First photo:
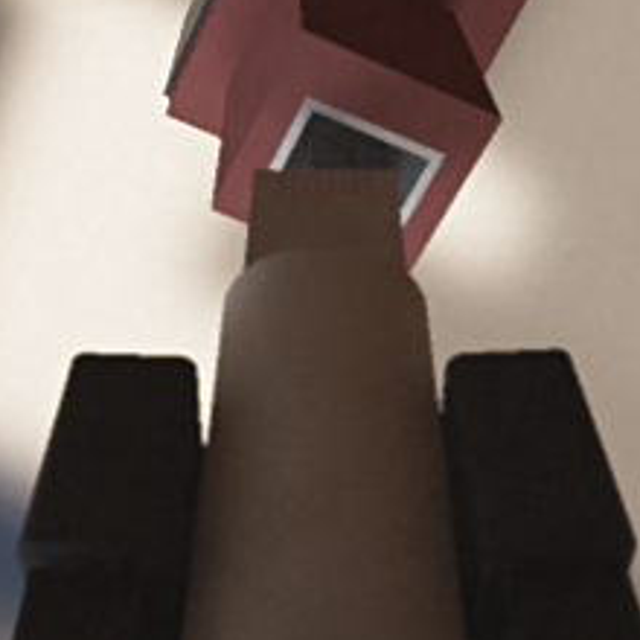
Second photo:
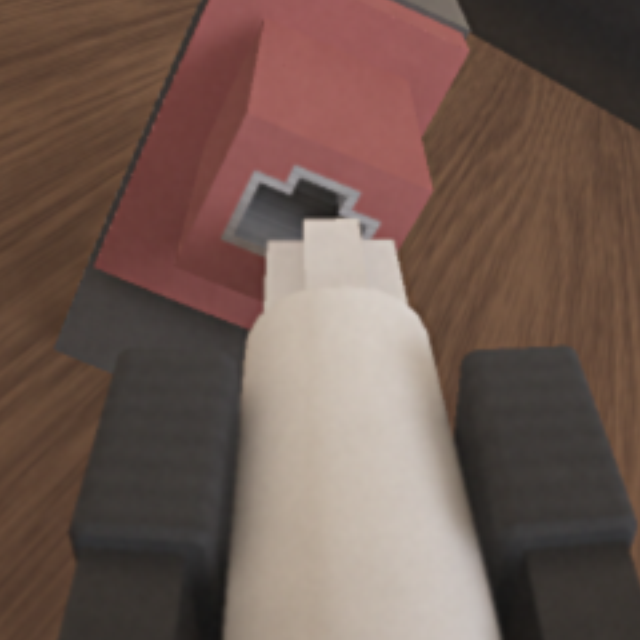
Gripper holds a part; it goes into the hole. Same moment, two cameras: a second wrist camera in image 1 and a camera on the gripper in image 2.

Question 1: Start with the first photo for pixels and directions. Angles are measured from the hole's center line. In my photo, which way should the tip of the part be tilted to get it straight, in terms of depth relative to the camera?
Away from the camera
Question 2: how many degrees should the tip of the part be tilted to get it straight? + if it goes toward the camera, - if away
-5°
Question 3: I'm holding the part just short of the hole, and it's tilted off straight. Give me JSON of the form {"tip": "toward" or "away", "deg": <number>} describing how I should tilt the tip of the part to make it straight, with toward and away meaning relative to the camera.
{"tip": "away", "deg": 5}
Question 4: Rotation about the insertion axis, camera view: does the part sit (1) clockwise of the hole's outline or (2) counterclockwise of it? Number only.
2
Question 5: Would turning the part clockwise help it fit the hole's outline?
Yes.
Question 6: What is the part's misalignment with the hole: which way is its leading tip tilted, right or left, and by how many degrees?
Right, 2 degrees
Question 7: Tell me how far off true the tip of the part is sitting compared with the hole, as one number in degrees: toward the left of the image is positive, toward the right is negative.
-2°
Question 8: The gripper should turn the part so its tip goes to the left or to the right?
So the tip goes to the left.
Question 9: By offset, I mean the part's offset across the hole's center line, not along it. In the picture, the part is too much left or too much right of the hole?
Too much left
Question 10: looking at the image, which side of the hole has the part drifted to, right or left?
left
